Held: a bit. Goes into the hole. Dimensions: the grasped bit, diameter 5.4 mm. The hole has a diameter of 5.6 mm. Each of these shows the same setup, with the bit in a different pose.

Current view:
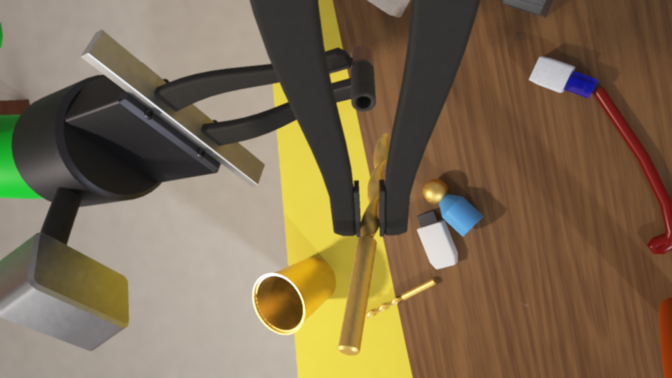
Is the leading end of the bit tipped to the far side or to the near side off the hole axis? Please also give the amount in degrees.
near side, 1.9°
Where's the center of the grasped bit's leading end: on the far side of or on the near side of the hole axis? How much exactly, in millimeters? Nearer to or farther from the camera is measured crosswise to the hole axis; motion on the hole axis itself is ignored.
near side, 0.5 mm

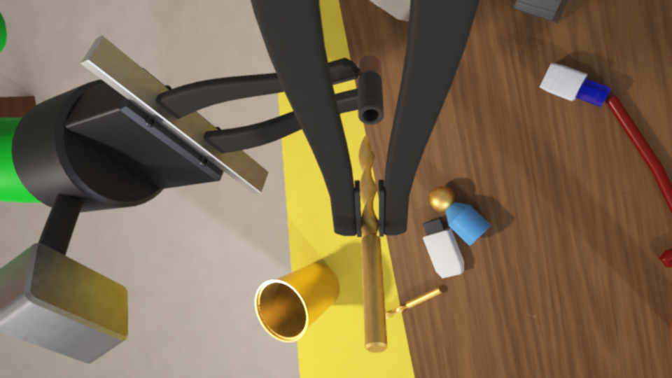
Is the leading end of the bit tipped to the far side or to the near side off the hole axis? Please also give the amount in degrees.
far side, 1.6°
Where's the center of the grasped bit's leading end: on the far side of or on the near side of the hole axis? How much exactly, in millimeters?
far side, 2.5 mm

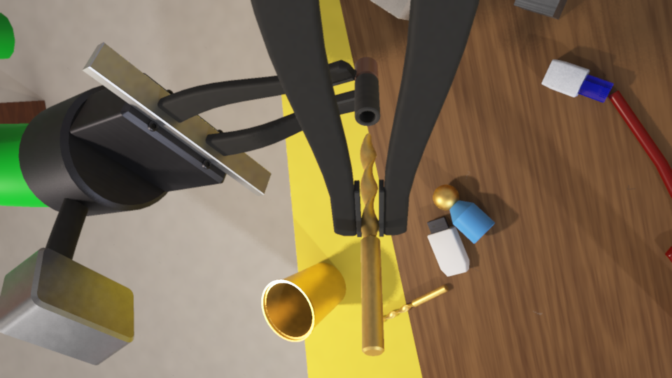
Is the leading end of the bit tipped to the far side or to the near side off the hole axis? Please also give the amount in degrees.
near side, 0.8°
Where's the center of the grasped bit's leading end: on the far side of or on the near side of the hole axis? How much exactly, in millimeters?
0.0 mm

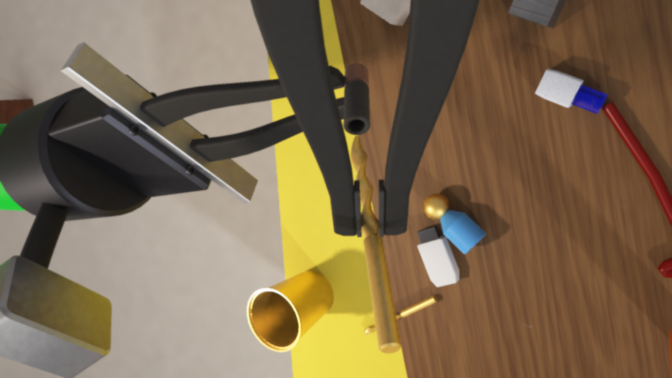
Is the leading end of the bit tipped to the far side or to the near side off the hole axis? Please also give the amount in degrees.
far side, 0.3°
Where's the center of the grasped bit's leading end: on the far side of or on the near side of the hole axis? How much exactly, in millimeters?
far side, 3.9 mm

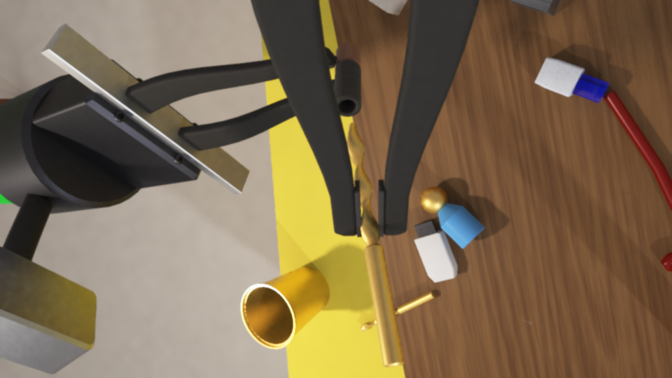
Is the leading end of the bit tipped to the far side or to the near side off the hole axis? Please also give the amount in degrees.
near side, 16.8°
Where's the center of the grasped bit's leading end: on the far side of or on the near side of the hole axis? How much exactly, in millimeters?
far side, 3.8 mm

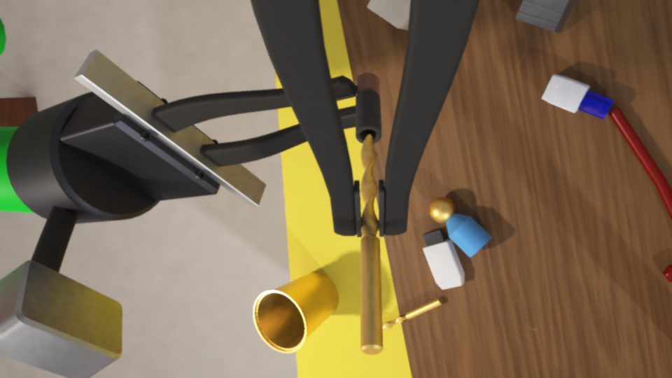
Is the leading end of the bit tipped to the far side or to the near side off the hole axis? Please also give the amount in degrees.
0.0°
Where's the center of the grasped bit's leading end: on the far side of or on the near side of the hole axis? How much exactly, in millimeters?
0.0 mm

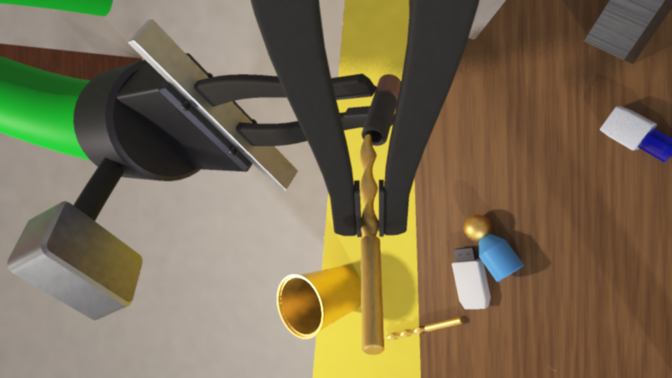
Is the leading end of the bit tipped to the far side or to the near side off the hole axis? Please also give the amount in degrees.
far side, 2.6°

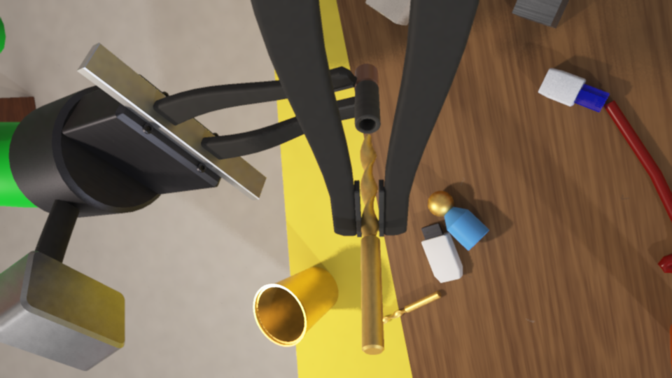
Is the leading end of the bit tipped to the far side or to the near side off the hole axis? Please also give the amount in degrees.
0.0°
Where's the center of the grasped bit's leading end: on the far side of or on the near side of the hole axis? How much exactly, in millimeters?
0.0 mm
